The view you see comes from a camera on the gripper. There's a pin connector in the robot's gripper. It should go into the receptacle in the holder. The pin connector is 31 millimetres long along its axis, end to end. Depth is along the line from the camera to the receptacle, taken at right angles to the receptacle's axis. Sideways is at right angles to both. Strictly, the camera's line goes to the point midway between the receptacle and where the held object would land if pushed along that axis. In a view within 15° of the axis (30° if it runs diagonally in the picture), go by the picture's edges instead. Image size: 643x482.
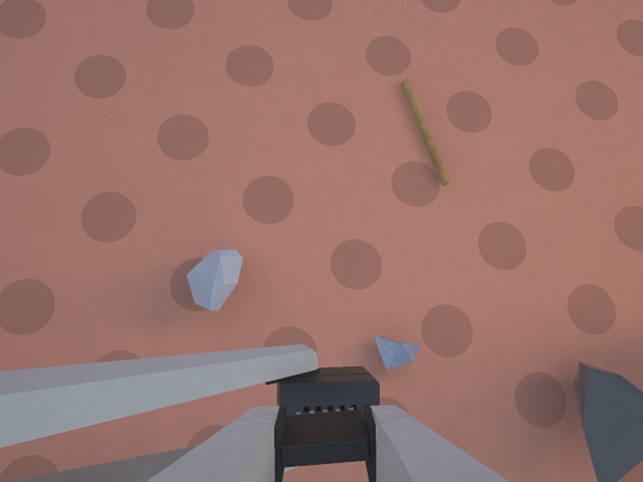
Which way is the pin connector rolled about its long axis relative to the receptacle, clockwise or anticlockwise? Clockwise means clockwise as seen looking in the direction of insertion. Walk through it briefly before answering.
Across its tip, its midline runs from (296,414) to (353,409)
Matched to the receptacle, that would run from (296,411) to (353,411)
So it's rolled about 4° anticlockwise
Final answer: Anticlockwise
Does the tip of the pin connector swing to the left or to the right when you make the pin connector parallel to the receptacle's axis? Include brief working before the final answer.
Tip at (324,411)
30 mm back along its center line: (325,452)
If it were straight, that would be at (342,449)
The difference has a component of 16.5 px to the left
At about 4.76 px/mm, that's 16.5 / 4.76 = 3.5 mm
Its tail end leans asin(3.5 / 30) = 7° that way, so its tip points to the right
Final answer: Left
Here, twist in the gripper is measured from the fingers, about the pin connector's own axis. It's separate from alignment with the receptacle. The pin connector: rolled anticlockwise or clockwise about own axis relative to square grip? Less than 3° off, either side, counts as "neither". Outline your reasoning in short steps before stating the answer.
Across its tip, its midline runs from (296,414) to (353,409)
Square in the fingers, that would run from (296,411) to (353,411)
So it's rolled about 4° anticlockwise
Final answer: Anticlockwise
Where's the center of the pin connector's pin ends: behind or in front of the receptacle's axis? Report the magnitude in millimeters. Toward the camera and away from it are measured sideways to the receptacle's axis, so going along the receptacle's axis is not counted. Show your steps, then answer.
Tip at (324,411), receptacle at (330,408)
Gap along the axis ≈ 17.6 mm
Pushed straight in, it lands at (317,395)
Its miss has a component of 17.5 px toward the viewer
Scale that way ≈ 3.37 px/mm
Offset = 17.5 / 3.37 = 5.2 mm
Final answer: 5.2 mm in front
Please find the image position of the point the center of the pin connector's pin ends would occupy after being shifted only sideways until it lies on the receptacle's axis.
(339,426)
